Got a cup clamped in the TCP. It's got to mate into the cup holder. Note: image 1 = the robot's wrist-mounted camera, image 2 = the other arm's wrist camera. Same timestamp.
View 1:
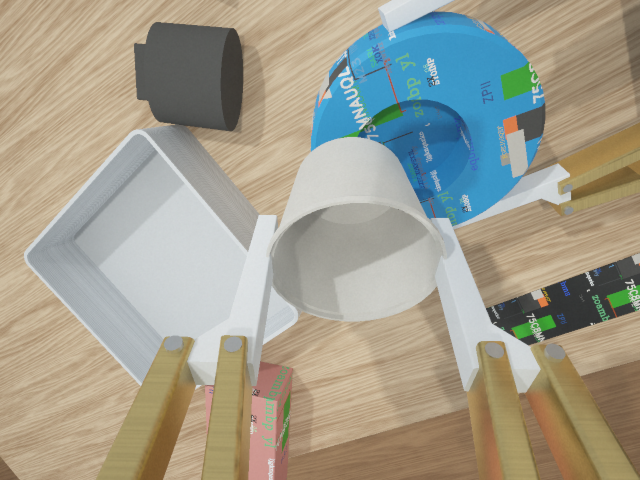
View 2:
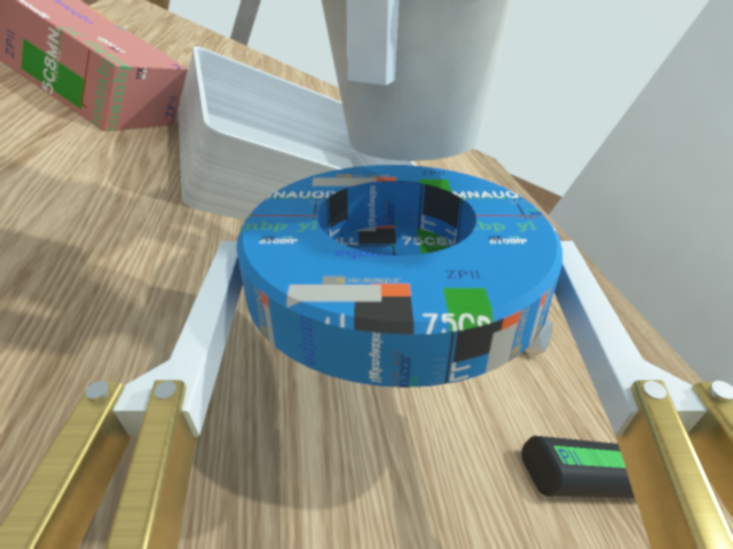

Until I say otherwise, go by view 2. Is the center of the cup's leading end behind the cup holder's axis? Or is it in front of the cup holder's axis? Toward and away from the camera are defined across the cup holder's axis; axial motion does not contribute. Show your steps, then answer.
View 2: leading end at (413, 138), cup holder at (396, 213)
View 1: leading end at (349, 184), cup holder at (410, 156)
Let g be the gap along the axis, d the offset away from view 2's camera, and s the offset to the right in view 2
s ≈ 4.4 mm
In view 2 it looks 25.7 mm out along the axis: 0.89 g + 0.46 d - 0.01 s = 25.7
In view 1 it looks -26.1 mm across the axis (right is positive): -1.0 d + 0.05 s = -26.1
Solving: g = 15.3 mm, d = 26.3 mm
Answer: behind
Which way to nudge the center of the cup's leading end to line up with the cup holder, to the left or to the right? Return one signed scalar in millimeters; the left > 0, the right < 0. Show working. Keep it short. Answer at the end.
Leading end at (413, 138), cup holder at (396, 213)
Gap along the axis ≈ 15.3 mm
Pushed straight in, it lands at (410, 179)
Its miss has a component of 12.8 px to the right
Scale that way ≈ 2.95 px/mm
Offset = 12.8 / 2.95 = 4.3 mm
Answer: 4.3
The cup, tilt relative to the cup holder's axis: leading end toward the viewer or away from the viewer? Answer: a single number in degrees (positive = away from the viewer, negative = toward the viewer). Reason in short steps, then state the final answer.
Leading end at (413, 138)
30 mm back along its center line: (414, 41)
If it were straight, that would be at (418, 42)
The difference has a component of 0.3 px away from the viewer
At about 0.56 px/mm, that's 0.3 / 0.56 = 0.5 mm
Its rear end leans asin(0.5 / 30) = 1° that way, so its leading end points toward the viewer
Answer: -1
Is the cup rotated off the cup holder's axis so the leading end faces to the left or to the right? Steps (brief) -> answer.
Leading end at (413, 138)
30 mm back along its center line: (414, 41)
If it were straight, that would be at (418, 42)
The difference has a component of 4.0 px to the left
At about 3.26 px/mm, that's 4.0 / 3.26 = 1.2 mm
Its rear end leans asin(1.2 / 30) = 2° that way, so its leading end points to the right
Answer: right
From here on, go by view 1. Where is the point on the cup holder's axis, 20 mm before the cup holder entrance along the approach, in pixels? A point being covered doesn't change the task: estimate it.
(418, 182)
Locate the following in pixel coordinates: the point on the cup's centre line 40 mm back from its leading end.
(354, 256)
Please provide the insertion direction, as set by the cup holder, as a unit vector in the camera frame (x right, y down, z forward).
[0.01, -0.67, 0.74]
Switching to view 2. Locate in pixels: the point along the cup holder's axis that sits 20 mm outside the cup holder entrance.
(398, 152)
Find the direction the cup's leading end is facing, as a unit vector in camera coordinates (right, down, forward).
[0.04, 0.83, 0.56]
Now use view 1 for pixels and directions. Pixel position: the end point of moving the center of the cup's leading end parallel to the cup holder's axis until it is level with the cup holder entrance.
(348, 164)
